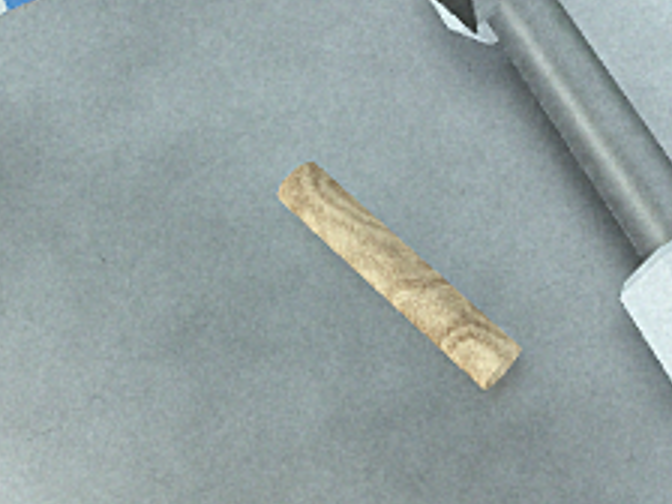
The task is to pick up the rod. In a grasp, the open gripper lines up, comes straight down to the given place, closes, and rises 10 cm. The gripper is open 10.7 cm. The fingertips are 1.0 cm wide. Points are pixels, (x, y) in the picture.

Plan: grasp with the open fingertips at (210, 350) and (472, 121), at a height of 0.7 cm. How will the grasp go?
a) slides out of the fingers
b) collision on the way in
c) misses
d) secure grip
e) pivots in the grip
d
